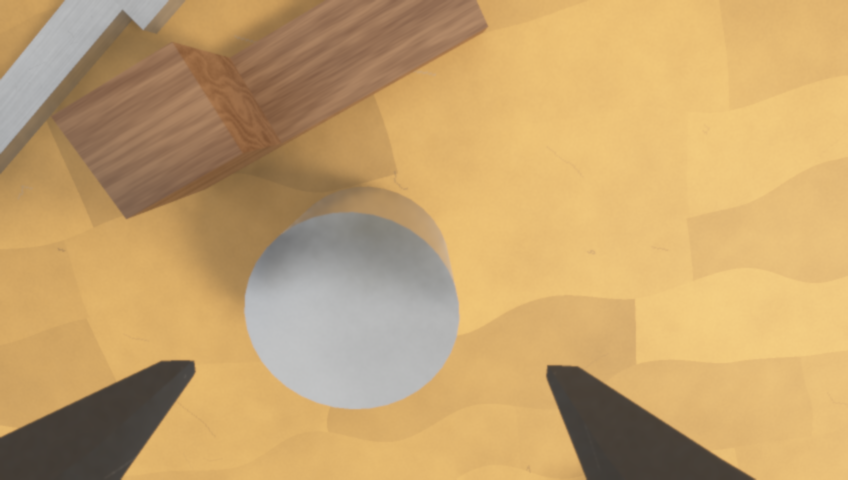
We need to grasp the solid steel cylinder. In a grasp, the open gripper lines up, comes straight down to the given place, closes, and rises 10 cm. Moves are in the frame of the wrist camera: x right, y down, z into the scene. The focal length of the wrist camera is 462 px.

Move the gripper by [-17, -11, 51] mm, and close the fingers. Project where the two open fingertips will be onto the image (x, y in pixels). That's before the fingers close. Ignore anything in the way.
[217, 295] and [461, 299]

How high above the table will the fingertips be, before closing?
23 mm

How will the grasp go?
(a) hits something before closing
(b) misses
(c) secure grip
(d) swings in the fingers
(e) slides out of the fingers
c

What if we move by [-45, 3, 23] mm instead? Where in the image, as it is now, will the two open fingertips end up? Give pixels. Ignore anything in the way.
[83, 355] and [377, 359]

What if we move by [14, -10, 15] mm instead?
[271, 314] and [582, 319]
